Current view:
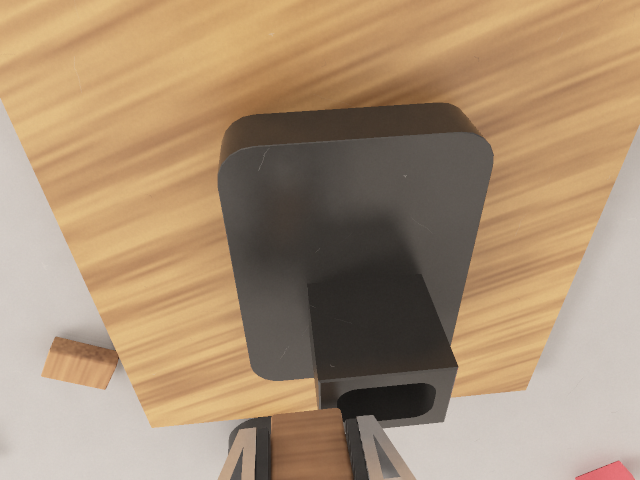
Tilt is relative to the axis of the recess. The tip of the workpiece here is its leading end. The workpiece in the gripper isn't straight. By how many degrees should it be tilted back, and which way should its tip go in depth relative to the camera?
18°, tip toward the camera

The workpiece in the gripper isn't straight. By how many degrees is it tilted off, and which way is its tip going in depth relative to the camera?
18°, tip away from the camera

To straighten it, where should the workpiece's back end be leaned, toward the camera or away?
It should be leaned away from the camera.

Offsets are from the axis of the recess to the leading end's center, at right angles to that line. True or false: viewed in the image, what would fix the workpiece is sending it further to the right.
True

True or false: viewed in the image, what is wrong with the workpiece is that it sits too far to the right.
False

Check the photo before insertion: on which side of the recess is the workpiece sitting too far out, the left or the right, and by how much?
The left, 17.5 mm

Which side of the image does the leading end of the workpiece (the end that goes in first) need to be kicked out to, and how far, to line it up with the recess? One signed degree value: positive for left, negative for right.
-2°

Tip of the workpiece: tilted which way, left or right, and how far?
2° to the left

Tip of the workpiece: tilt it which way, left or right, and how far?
2° to the right
